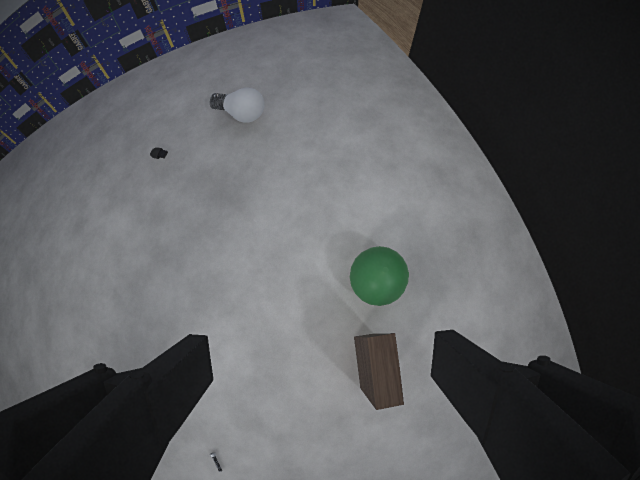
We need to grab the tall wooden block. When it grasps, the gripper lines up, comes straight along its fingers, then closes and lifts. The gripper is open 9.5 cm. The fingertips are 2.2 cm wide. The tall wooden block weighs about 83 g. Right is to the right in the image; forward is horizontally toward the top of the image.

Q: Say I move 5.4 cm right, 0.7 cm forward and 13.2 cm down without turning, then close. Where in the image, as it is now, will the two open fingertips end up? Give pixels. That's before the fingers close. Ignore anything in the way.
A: (329, 339) and (434, 333)

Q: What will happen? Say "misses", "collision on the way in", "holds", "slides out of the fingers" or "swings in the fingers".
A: holds

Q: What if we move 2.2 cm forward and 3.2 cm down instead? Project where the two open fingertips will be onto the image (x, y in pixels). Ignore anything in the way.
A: (233, 314) and (409, 310)

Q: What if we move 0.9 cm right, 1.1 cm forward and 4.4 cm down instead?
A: (253, 335) and (419, 330)
